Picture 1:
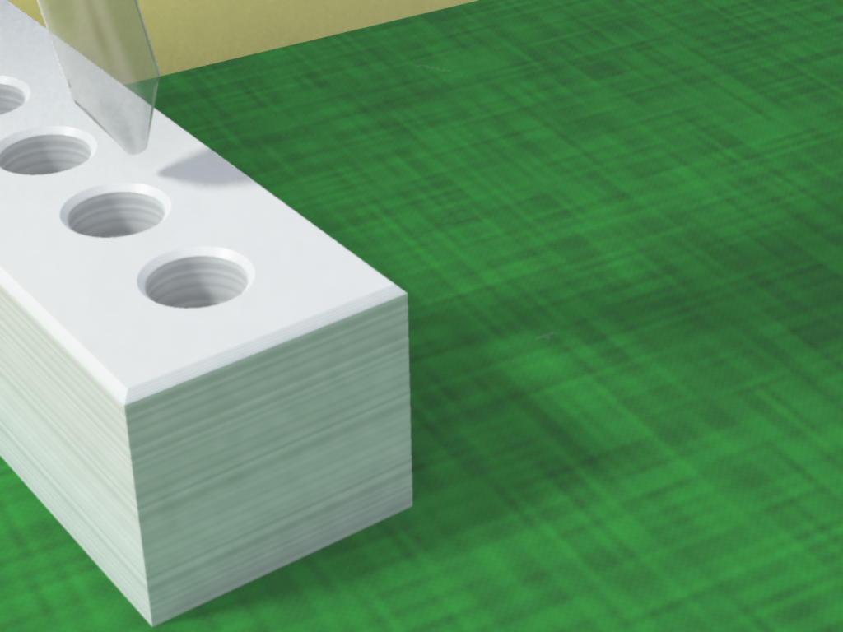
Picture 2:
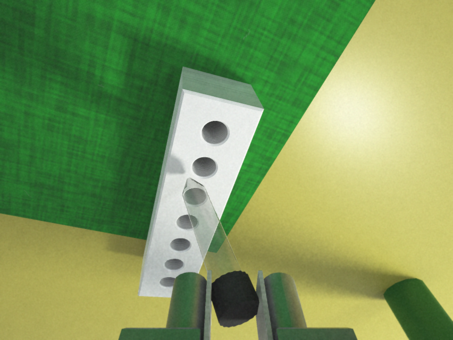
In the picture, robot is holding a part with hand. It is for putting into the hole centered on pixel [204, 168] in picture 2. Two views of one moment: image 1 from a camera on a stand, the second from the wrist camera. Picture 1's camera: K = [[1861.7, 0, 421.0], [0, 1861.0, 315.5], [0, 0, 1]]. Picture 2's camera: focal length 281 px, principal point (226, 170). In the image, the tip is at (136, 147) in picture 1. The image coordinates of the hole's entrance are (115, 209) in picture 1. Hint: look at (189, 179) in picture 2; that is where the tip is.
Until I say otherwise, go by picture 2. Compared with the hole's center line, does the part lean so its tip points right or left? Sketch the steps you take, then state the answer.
Tip at (189, 179)
50 mm back along its center line: (216, 250)
If it were straight, that would be at (190, 253)
The difference has a component of 25.5 px right
At about 2.37 px/mm, that's 25.5 / 2.37 = 10.8 mm
Its tail end leans asin(10.8 / 50) = 12° that way, so its tip points left
So: left
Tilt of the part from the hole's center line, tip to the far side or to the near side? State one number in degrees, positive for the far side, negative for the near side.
-1
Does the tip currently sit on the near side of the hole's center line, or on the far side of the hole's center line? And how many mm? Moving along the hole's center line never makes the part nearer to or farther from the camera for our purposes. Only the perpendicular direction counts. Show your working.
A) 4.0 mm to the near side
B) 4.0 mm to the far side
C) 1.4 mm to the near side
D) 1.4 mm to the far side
Picture 2: tip at (189, 179), hole at (204, 168)
Picture 1: tip at (136, 147), hole at (115, 209)
Let g be the gap along the axis, d the offset away from picture 2's camera, and s the offset to the right in picture 2
s ≈ -8.8 mm
In picture 2 it looks 5.8 mm out along the axis: 0.59 g + 0.81 d + 0.04 s = 5.8
In picture 1 it looks 8.6 mm out along the axis: 0.87 g + 0.37 d - 0.32 s = 8.6
Solving: g = 5.0 mm, d = 4.0 mm
So: B
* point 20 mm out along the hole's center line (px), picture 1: (100, 82)
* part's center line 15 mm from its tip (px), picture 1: (108, 63)
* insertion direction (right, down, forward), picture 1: [0.02, 0.84, 0.54]
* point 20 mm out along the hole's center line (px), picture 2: (206, 190)
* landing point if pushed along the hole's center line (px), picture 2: (189, 174)
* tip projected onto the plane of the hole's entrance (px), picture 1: (139, 177)
